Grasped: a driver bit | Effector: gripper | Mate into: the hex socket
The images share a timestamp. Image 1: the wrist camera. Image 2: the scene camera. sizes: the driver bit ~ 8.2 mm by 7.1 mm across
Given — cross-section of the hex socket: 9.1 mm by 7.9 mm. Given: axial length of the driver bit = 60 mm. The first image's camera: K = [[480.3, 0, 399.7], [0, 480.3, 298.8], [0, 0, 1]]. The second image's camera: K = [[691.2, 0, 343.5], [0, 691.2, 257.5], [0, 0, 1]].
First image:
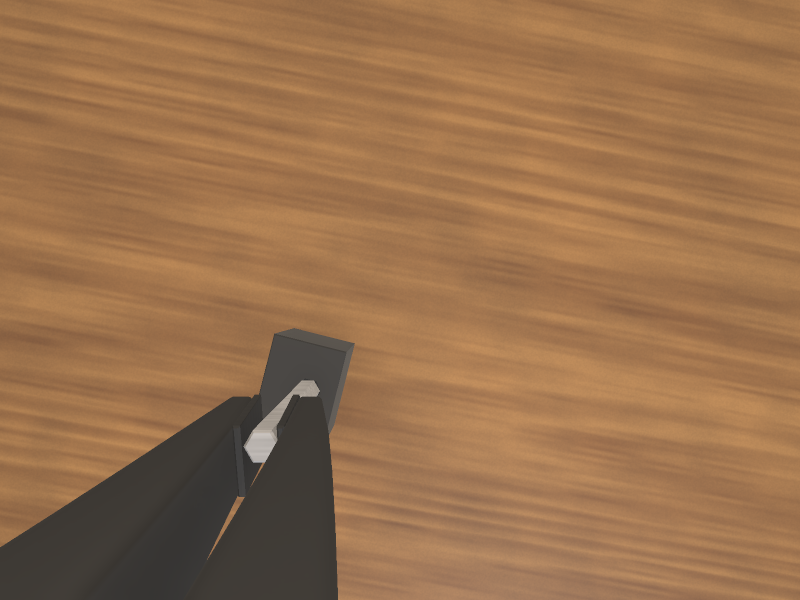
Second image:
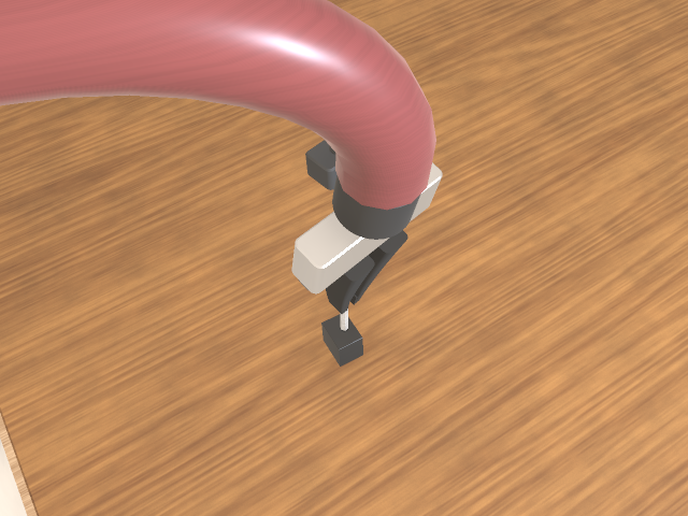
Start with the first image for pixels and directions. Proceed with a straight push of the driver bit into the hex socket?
No. Turn the driver bit 14° clockwise, as seen from its rear end. Then slide it straight in.
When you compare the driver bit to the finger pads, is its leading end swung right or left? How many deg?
1° left
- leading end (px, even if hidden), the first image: [308, 390]
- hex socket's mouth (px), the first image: [307, 390]
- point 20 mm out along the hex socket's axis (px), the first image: [295, 403]
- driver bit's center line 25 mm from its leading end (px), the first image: [293, 408]
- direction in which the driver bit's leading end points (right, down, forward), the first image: [-0.02, -0.01, 1.00]
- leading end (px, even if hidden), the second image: [344, 327]
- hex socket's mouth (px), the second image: [344, 327]
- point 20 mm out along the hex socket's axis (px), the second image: [343, 316]
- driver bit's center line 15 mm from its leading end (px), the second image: [344, 318]
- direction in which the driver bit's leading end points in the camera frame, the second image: [0.01, 0.61, 0.79]
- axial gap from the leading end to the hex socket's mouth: 0.2 mm
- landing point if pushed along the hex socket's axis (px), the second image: [344, 327]
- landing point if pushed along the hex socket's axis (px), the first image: [308, 390]
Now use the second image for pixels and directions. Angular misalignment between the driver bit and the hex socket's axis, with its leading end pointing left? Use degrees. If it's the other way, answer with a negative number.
1
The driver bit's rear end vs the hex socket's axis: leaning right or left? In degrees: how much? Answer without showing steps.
1° right
